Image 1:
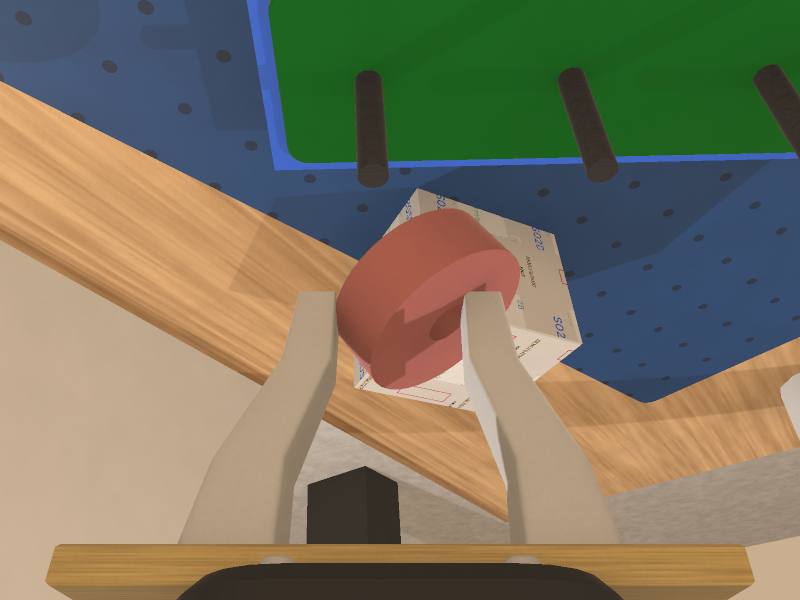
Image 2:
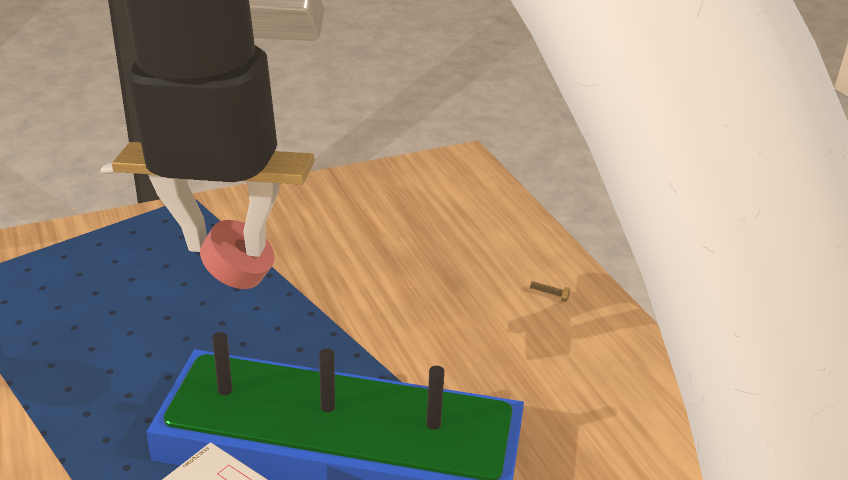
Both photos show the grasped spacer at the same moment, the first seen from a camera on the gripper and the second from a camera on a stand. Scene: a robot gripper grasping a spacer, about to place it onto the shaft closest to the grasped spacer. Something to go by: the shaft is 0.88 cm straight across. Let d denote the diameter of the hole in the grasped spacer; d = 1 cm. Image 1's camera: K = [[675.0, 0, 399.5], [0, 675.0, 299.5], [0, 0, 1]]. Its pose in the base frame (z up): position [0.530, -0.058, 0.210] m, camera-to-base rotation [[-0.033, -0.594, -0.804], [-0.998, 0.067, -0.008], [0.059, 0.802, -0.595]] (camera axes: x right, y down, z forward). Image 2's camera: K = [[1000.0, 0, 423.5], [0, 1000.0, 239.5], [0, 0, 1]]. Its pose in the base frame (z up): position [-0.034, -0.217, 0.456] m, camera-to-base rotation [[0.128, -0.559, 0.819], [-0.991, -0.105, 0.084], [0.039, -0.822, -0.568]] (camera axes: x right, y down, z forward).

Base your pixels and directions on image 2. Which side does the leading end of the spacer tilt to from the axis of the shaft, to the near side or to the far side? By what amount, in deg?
Far side, 12 degrees
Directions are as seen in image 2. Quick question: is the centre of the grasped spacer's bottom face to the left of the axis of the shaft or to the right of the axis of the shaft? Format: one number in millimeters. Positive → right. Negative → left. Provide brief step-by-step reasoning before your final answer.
Leading end at (231, 262), shaft at (219, 336)
Gap along the axis ≈ 46.8 mm
Pushed straight on, it lands at (237, 325)
Its miss has a component of 18.5 px right
Scale that way ≈ 1.72 px/mm
Offset = 18.5 / 1.72 = 10.8 mm
Answer: 10.8
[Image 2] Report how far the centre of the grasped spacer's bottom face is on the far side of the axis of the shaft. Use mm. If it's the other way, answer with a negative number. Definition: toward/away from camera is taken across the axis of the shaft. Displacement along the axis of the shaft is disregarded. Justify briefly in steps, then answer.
Image 2: leading end at (231, 262), shaft at (219, 336)
Image 1: leading end at (409, 280), shaft at (373, 176)
Let g be the gap along the axis, d the offset away from image 2's camera, and s the offset to the right in image 2
s ≈ 10.8 mm
In image 2 it looks 41.4 mm out along the axis: 0.77 g + 0.64 d - 0.01 s = 41.4
In image 1 it looks 23.1 mm out along the axis: 0.68 g - 0.68 d - 0.27 s = 23.1
Solving: g = 46.8 mm, d = 8.5 mm
Answer: 8.5
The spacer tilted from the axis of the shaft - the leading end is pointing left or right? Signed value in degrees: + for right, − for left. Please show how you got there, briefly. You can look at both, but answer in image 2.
Leading end at (231, 262)
10 mm back along its center line: (239, 250)
If it were straight, that would be at (230, 247)
The difference has a component of 8.8 px right
At about 1.8 px/mm, that's 8.8 / 1.8 = 4.9 mm
Its rear end leans asin(4.9 / 10) = 29° that way, so its leading end points left
Answer: -29
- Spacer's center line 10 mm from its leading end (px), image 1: (436, 310)
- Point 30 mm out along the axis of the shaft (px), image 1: (377, 259)
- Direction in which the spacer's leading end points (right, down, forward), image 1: [-0.57, -0.65, 0.50]
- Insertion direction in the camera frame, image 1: [-0.06, -0.80, 0.59]
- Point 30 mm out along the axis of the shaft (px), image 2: (215, 296)
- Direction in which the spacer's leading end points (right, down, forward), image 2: [-0.55, 0.65, 0.53]
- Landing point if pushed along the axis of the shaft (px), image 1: (397, 141)
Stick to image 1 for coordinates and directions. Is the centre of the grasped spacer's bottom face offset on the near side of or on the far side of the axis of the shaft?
Near side
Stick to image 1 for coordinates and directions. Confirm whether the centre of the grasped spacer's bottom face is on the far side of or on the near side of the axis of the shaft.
Near side
